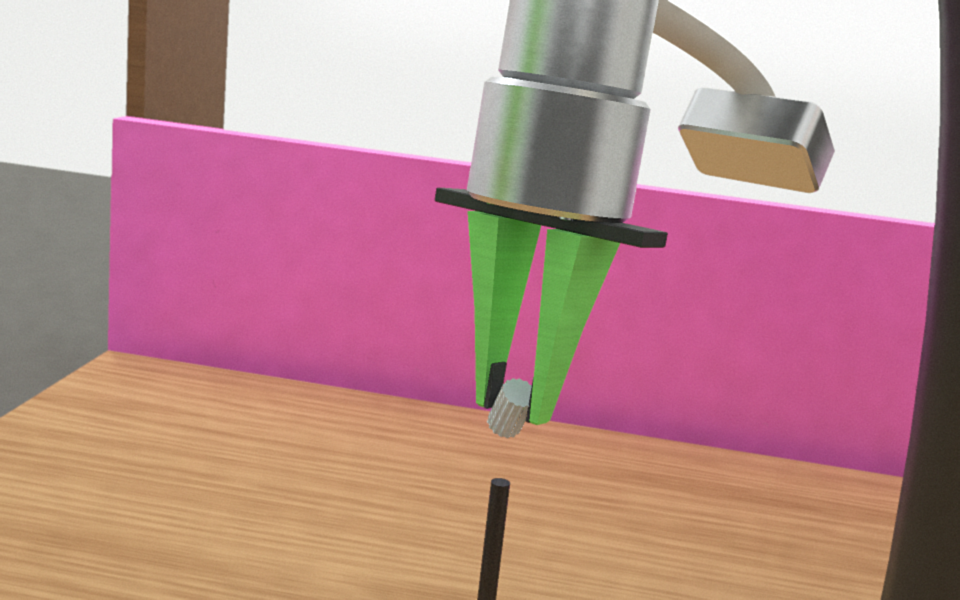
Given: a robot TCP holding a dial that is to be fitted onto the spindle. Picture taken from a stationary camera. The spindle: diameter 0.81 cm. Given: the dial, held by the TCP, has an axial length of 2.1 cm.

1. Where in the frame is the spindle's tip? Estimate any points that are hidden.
(500, 482)
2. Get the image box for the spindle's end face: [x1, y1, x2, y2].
[490, 477, 510, 486]
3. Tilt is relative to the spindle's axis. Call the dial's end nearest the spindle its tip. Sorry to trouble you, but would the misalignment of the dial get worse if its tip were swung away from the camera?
Yes
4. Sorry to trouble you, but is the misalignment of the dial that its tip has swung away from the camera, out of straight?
Yes
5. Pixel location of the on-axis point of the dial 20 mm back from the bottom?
(519, 393)
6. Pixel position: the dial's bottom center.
(504, 423)
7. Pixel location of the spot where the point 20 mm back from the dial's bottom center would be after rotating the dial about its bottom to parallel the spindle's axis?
(509, 377)
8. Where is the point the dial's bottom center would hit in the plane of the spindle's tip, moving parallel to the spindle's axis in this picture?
(497, 482)
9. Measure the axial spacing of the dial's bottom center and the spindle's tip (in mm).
26.0 mm
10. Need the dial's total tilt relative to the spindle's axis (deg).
31°
